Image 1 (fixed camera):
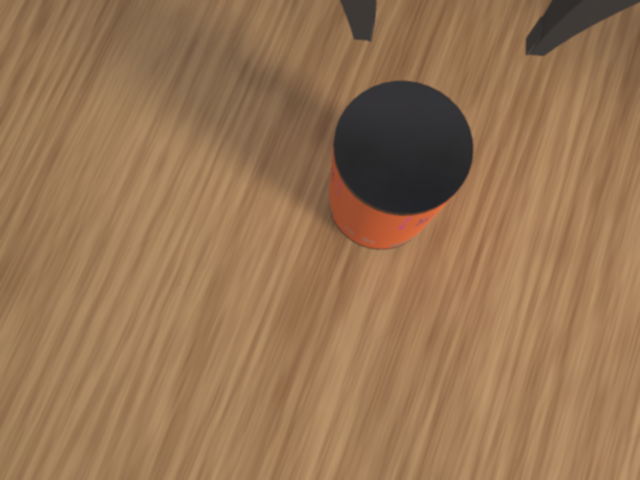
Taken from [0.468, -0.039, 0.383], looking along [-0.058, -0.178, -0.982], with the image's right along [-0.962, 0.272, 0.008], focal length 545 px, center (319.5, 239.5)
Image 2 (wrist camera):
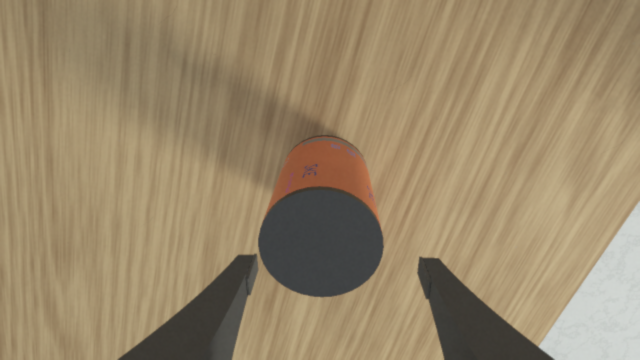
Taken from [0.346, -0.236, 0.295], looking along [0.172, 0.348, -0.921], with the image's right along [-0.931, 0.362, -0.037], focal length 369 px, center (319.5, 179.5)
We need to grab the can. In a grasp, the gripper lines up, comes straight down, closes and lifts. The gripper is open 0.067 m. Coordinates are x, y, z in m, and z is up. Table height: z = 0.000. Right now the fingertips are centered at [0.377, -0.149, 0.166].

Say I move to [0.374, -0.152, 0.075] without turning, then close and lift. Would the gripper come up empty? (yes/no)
yes

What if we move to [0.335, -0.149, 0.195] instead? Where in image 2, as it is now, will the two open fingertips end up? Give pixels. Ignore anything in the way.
[356, 277] and [563, 281]

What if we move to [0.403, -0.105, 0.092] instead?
[272, 258] and [373, 260]
